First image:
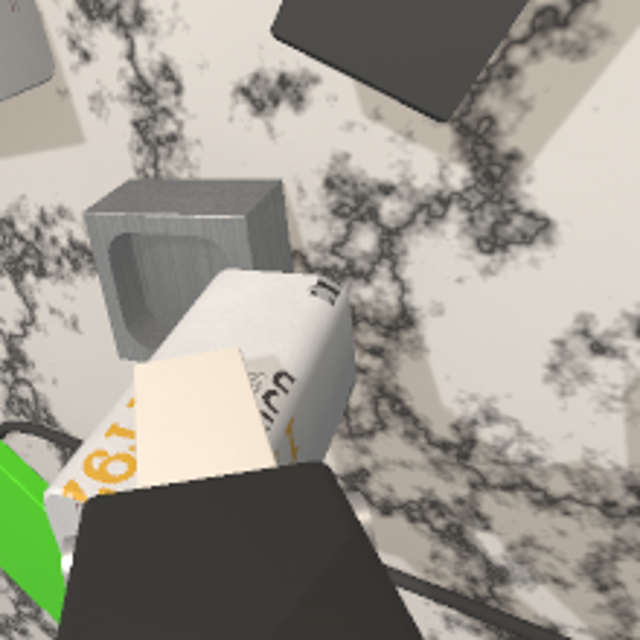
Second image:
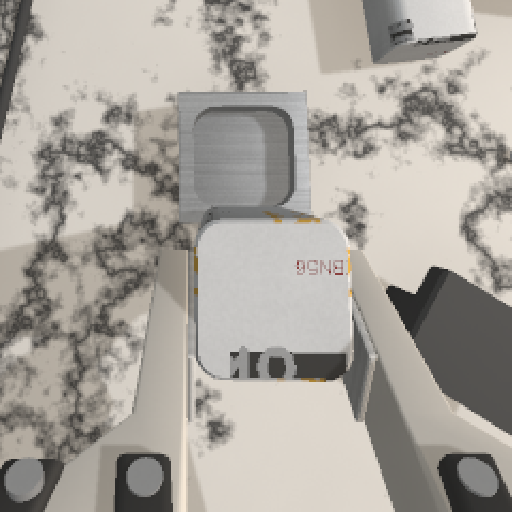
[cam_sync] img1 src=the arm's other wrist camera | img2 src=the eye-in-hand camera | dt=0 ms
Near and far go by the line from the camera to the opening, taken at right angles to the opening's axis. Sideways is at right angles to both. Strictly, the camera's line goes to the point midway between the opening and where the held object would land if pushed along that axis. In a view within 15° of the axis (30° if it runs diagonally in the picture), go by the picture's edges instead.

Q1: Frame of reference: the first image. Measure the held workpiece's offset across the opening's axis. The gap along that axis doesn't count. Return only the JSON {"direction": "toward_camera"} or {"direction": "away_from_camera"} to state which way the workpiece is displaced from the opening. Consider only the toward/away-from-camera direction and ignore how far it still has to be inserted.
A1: {"direction": "toward_camera"}
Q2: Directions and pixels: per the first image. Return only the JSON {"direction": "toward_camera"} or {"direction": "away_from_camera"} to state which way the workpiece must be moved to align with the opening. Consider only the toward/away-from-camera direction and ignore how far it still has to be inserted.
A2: {"direction": "away_from_camera"}
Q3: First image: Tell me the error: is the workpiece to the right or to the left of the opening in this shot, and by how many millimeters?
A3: To the right, 23 millimeters
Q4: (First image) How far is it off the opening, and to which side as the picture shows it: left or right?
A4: 23 mm to the right
